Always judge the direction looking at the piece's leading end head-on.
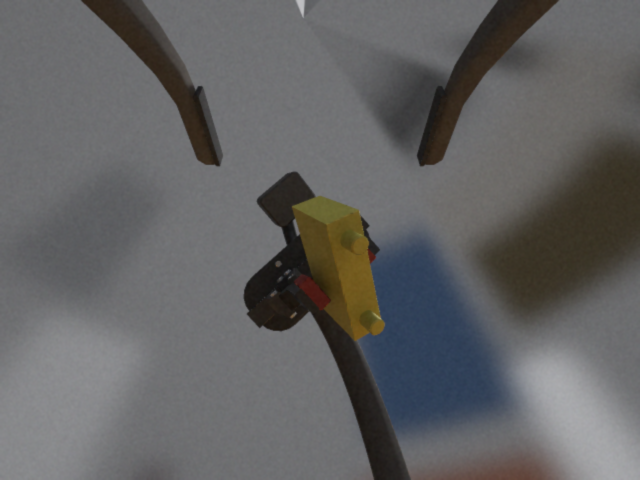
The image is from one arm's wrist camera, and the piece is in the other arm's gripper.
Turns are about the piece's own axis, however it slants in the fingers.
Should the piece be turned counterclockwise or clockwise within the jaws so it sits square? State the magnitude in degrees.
20 degrees counterclockwise
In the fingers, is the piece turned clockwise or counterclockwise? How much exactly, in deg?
20 degrees clockwise
